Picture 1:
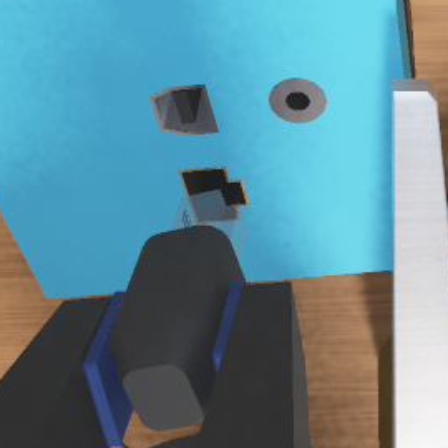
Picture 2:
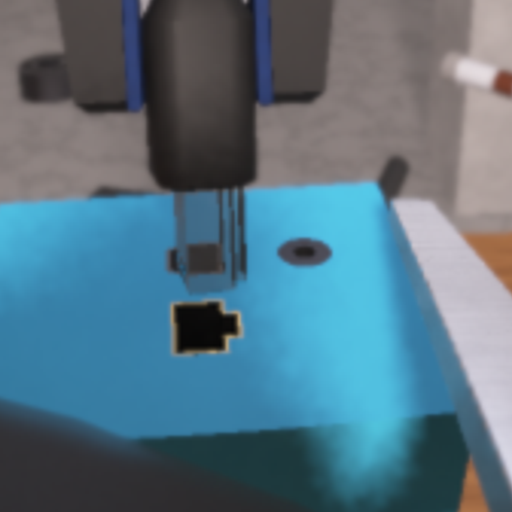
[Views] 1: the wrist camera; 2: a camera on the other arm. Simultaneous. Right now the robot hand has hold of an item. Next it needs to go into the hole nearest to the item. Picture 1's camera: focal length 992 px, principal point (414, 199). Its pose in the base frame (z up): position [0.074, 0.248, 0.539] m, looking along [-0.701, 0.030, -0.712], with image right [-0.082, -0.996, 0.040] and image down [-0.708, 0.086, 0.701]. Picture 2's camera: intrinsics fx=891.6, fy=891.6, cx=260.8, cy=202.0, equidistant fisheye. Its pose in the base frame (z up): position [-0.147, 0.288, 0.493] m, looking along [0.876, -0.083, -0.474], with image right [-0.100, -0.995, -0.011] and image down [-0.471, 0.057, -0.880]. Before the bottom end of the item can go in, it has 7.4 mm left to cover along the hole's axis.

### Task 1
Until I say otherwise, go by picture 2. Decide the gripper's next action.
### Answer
Swing the item's tail end 14 degrees towards the camera, pivoting on its tip. Turn it 8 degrees clockwise, as seen from its tail end. Move the item 1.4 mm left and 1.1 mm towards the camera. Then push it straight in.
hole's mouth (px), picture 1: (210, 196)
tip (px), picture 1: (212, 222)
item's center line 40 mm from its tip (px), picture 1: (167, 383)
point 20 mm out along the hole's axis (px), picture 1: (196, 285)
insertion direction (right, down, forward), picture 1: [-0.04, -0.70, 0.71]
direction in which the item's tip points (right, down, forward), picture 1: [-0.03, -0.51, 0.86]
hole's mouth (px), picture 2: (198, 326)
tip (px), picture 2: (205, 279)
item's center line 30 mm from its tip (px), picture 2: (197, 68)
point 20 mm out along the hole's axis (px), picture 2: (191, 206)
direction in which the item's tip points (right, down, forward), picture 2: [0.02, 0.97, 0.25]
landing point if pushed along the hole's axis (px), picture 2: (208, 322)
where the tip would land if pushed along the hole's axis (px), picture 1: (217, 190)
